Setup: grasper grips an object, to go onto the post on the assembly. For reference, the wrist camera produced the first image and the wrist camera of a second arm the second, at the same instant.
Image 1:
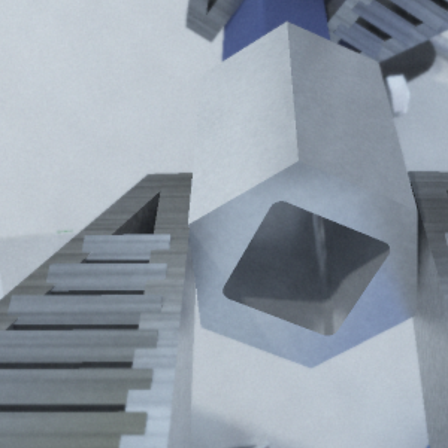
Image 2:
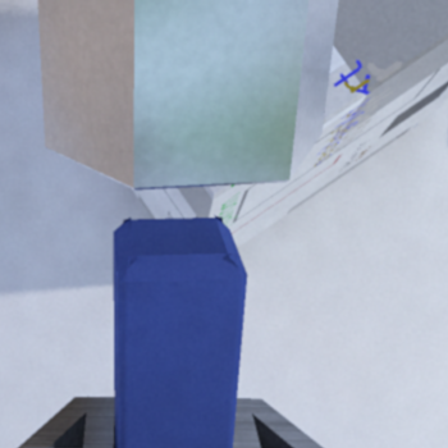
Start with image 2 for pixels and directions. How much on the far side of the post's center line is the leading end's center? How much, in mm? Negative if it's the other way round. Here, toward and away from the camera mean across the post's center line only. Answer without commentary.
-3.3
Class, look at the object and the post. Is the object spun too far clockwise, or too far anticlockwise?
anticlockwise
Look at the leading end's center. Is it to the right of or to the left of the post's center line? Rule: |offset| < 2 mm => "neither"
neither
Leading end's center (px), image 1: [292, 112]
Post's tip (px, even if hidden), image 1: [277, 95]
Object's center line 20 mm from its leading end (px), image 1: [299, 194]
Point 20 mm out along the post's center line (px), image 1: [281, 168]
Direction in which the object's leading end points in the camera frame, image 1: [0.01, -0.48, 0.88]
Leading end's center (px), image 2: [185, 143]
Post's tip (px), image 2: [177, 235]
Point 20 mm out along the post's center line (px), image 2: [185, 29]
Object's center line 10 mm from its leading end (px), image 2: [190, 29]
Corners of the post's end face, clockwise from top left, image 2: [123, 216], [221, 214], [237, 256], [129, 259]
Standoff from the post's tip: 10.7 mm
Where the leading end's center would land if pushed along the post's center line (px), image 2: [181, 249]
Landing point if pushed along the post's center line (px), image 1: [289, 76]
